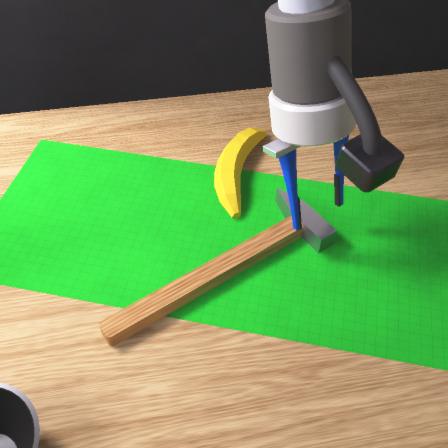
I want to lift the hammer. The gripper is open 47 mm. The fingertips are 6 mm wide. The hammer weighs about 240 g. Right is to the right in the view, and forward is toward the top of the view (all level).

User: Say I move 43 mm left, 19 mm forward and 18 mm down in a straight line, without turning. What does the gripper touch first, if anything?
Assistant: The hammer
